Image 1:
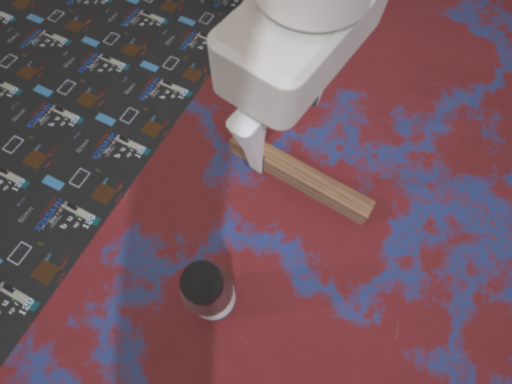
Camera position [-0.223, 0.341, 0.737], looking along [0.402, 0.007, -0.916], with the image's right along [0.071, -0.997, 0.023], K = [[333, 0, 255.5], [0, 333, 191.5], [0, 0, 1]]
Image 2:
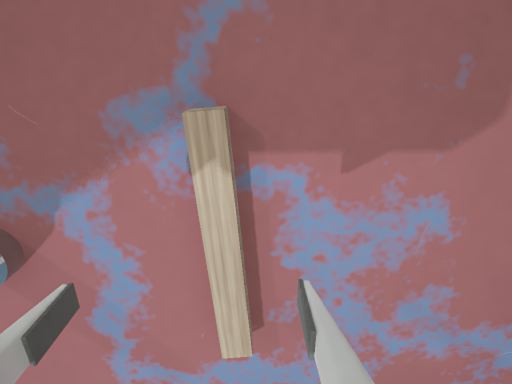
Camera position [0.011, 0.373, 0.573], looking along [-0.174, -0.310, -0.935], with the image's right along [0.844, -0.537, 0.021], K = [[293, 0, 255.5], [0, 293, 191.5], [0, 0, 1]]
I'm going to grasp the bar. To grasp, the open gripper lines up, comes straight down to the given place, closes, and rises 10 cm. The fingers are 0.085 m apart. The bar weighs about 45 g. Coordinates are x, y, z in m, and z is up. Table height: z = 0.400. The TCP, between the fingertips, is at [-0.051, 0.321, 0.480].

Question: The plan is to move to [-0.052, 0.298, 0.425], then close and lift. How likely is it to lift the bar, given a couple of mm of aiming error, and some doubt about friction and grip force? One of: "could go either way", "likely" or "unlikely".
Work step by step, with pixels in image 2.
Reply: Open fingertips: [156, 258] and [301, 256]
Their height above the table: 0.025 m
Way in: clear.
Between the pads: nothing. They close 0.004 m short of it.
Answer: unlikely

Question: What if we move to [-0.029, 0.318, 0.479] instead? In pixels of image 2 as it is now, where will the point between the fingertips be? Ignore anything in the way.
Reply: [238, 272]

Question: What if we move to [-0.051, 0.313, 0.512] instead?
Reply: [182, 383]

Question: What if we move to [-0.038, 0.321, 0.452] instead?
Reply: [221, 240]
